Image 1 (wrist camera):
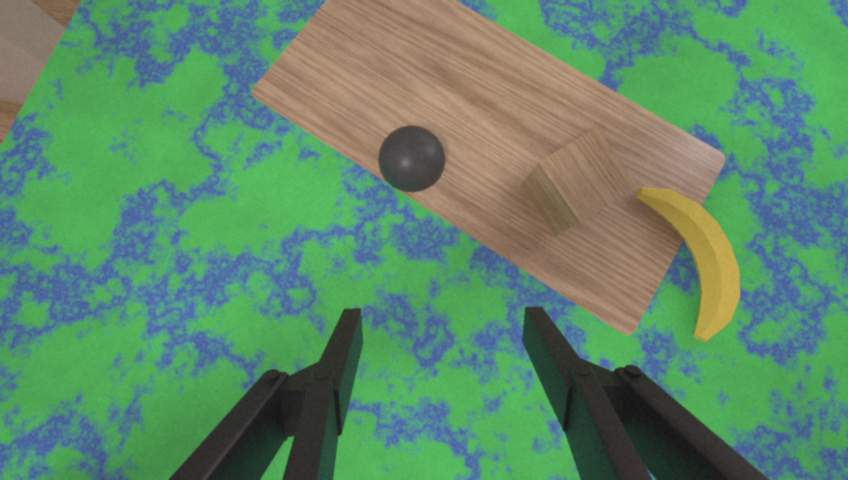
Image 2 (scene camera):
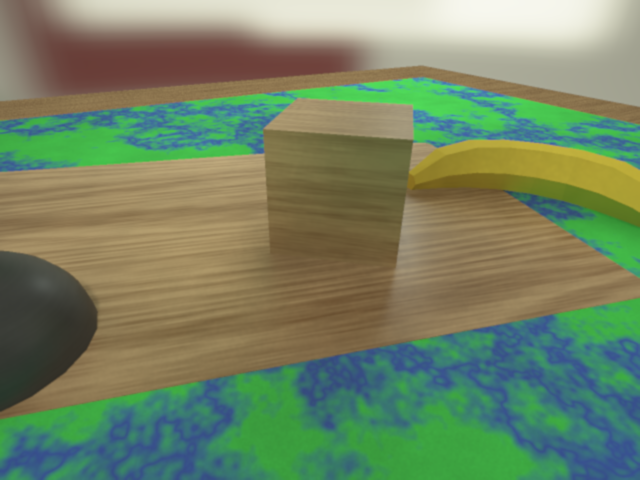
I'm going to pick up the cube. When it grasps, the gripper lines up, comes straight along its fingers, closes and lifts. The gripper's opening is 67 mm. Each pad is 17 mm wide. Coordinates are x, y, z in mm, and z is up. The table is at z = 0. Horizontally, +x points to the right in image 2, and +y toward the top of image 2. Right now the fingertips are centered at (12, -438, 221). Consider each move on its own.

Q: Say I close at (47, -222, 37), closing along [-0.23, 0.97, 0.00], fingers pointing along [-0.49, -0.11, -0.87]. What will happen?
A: It slips out as the fingers close.

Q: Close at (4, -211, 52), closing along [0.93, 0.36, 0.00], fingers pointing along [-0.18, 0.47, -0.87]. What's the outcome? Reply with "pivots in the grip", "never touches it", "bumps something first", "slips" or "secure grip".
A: slips

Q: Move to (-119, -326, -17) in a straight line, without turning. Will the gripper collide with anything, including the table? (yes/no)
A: yes
